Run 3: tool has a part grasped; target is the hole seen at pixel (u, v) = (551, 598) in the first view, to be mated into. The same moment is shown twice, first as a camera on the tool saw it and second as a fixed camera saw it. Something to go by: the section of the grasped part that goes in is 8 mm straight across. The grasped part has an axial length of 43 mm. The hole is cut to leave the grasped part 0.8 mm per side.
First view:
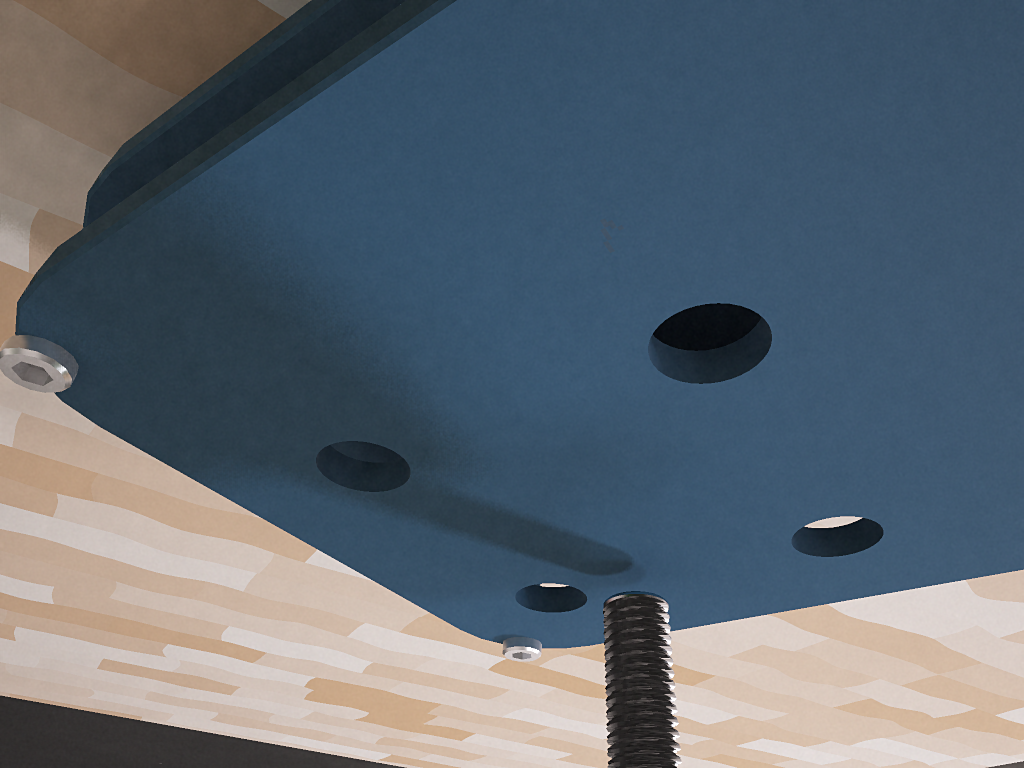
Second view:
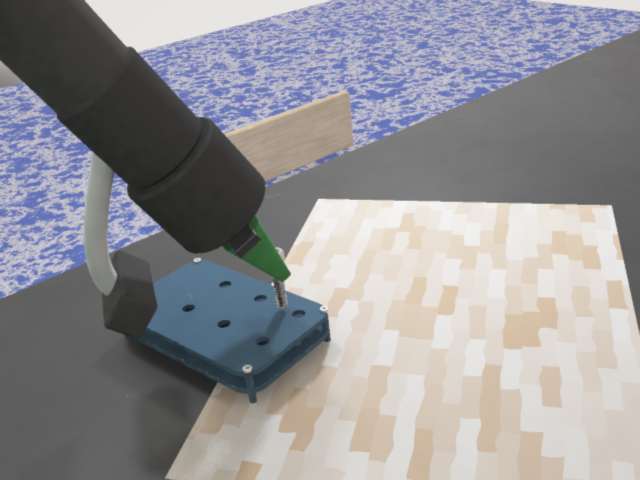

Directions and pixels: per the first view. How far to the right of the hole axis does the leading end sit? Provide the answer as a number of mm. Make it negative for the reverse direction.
10.6
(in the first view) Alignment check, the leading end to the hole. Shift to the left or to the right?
left
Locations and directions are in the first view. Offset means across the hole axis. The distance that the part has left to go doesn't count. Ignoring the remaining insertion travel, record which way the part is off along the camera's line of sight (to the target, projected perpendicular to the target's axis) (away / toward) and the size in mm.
Toward, 8.1 mm
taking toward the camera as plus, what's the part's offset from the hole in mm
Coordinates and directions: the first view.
+8.1 mm
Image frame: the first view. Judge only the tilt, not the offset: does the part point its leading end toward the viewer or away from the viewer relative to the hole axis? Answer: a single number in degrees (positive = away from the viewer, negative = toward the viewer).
0.0
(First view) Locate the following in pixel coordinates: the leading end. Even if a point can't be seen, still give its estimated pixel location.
[635, 603]
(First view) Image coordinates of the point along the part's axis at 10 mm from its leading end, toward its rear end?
[640, 689]
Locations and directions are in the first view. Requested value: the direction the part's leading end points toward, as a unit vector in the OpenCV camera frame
[0.05, -0.78, 0.62]
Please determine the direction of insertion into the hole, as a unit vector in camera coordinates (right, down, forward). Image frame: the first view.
[0.05, -0.78, 0.62]
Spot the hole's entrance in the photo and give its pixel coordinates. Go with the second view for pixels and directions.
[298, 313]
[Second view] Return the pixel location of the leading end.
[281, 304]
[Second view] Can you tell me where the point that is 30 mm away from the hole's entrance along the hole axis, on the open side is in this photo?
[293, 277]
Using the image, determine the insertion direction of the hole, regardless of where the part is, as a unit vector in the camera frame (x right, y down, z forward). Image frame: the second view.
[0.09, 0.87, 0.48]
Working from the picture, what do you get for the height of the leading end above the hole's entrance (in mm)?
3.9
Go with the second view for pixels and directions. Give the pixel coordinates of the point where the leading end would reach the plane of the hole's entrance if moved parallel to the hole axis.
[282, 309]
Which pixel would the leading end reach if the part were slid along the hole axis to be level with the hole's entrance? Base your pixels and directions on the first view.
[633, 572]
